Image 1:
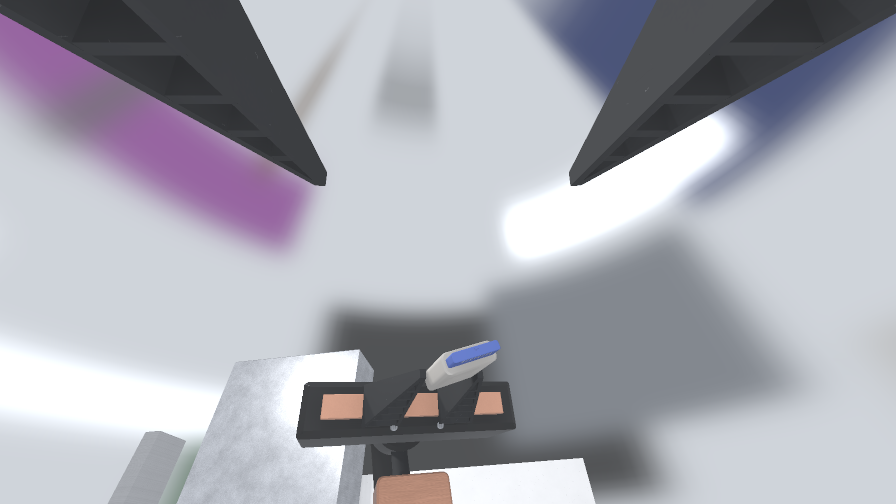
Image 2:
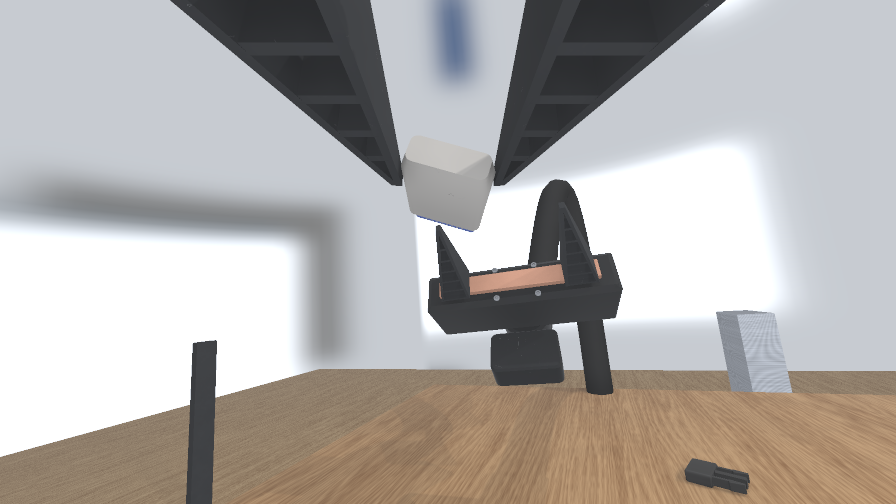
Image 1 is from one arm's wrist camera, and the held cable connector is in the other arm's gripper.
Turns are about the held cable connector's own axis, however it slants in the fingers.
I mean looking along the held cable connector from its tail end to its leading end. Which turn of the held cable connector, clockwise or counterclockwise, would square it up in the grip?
Counterclockwise

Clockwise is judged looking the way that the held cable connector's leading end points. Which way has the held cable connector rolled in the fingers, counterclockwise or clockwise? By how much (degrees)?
16.8 degrees clockwise

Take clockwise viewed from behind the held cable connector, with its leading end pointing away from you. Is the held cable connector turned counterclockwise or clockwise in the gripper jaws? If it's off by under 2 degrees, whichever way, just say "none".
Clockwise
